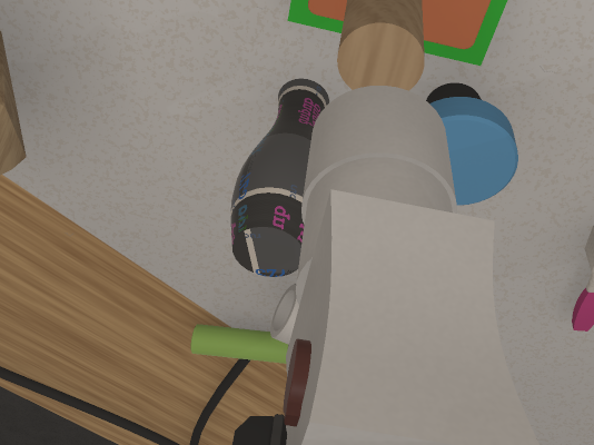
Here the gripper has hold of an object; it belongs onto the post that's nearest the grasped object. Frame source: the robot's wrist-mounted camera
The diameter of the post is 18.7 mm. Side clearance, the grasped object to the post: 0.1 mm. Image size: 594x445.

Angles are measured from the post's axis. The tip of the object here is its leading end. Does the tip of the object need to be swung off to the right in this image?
Yes.

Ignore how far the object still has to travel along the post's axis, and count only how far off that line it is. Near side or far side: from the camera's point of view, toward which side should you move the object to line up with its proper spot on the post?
Near side
